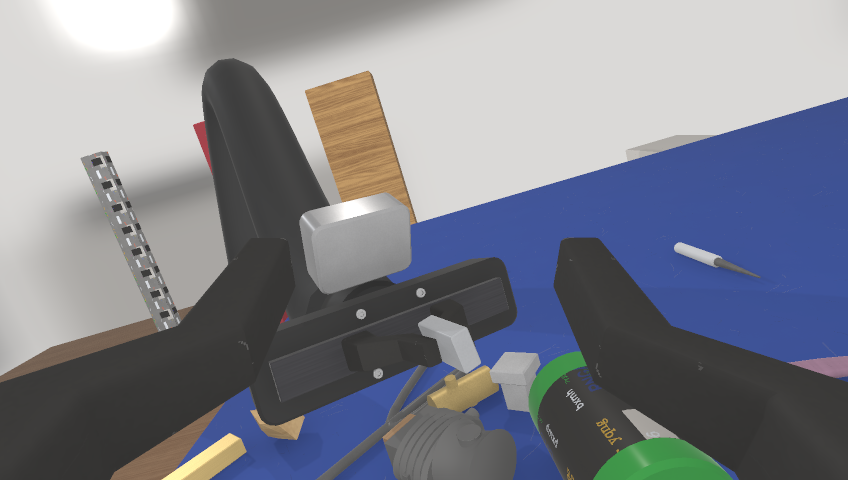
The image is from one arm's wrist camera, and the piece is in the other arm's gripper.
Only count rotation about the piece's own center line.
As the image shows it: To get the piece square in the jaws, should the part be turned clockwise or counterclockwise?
Clockwise
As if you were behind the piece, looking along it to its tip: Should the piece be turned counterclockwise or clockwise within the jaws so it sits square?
Counterclockwise
